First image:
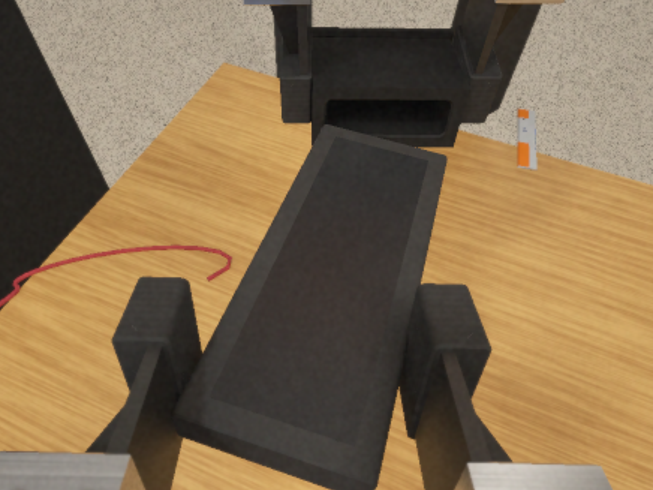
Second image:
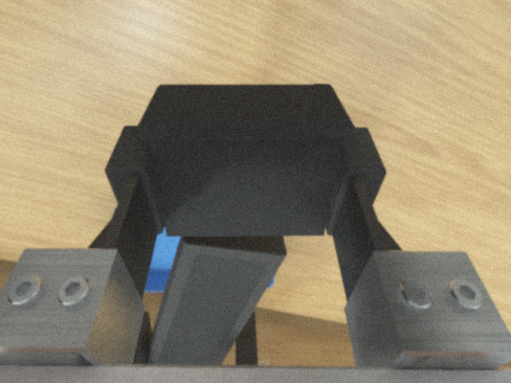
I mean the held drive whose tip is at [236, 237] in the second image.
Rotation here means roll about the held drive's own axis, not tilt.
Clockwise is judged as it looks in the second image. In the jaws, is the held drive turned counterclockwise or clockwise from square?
Counterclockwise
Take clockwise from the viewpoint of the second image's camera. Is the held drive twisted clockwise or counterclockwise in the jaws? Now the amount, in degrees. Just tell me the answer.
Counterclockwise, 4 deg
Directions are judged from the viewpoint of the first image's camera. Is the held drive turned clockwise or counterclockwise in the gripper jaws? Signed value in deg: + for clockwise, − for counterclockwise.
4
